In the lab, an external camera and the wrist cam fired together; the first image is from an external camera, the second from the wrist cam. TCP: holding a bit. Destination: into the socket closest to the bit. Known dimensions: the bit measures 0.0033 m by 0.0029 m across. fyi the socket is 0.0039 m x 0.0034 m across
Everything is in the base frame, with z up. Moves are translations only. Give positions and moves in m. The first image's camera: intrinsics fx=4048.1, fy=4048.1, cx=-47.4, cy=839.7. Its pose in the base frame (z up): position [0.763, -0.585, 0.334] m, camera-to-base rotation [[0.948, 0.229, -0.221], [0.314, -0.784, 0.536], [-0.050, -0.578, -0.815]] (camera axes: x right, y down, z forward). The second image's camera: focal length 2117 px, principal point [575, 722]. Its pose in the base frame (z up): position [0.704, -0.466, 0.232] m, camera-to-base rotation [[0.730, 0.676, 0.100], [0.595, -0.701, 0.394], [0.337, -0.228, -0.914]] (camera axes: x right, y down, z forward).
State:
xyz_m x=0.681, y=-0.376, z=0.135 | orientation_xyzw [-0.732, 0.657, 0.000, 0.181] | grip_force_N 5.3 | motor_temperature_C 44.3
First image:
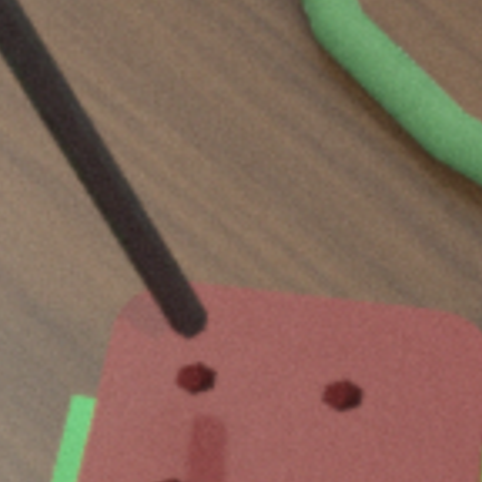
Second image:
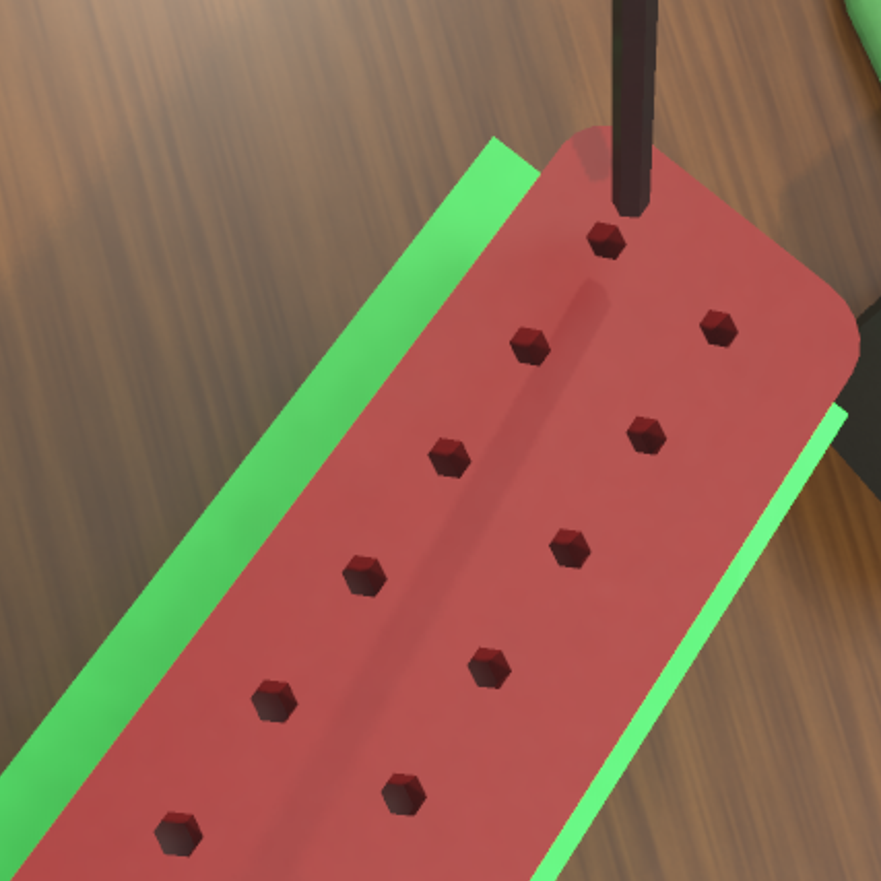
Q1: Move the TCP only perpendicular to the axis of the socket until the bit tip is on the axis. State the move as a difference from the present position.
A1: x=0.000, y=0.000, z=0.000
